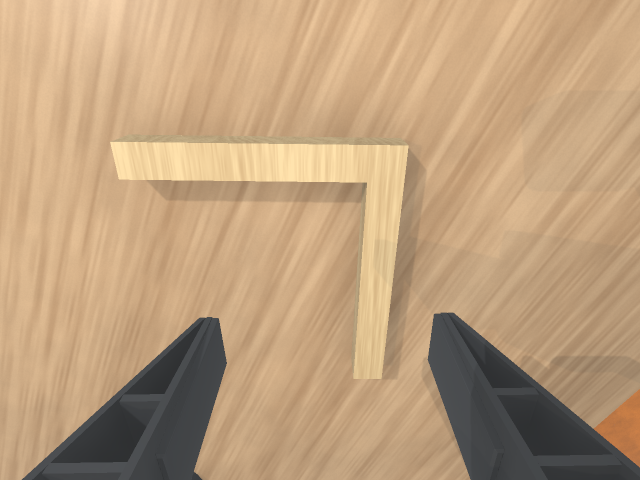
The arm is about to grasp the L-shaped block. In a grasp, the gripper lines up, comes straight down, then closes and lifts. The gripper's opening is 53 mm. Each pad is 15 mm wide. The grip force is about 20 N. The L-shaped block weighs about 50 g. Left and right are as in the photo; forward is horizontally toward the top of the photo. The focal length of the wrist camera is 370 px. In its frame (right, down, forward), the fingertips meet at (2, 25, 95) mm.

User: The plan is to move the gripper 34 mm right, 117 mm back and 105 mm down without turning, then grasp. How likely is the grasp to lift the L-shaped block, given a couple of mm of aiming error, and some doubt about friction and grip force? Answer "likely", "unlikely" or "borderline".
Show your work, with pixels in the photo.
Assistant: Open fingertips: (333, 369) and (415, 368)
Their height above the table: 10 mm
Way in: clear.
The fingers overlap it by 8 mm from their tips.
Width at the pads: 17 mm
Once gripped, the pads press on it head-on.
Weight: about 50 g
Center of mass: (321, 225), 104 mm horizontally from the middle of where it's gripped
The pads can hold that.
Answer: likely
